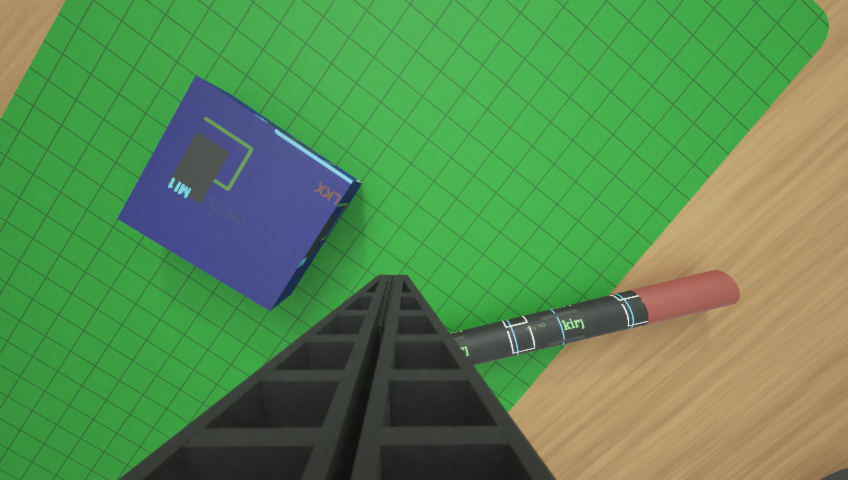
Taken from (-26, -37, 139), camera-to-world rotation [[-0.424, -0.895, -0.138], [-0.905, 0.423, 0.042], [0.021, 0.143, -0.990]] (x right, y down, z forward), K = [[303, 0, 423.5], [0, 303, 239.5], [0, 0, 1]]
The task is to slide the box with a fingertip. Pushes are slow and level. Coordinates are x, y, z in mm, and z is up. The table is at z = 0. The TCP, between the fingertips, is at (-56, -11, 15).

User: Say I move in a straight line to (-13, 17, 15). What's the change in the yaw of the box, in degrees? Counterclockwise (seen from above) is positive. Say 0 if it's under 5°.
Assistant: 0

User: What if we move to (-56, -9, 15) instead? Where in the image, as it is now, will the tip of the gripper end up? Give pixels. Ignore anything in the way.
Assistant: (388, 289)

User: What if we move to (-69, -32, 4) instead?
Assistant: (447, 286)
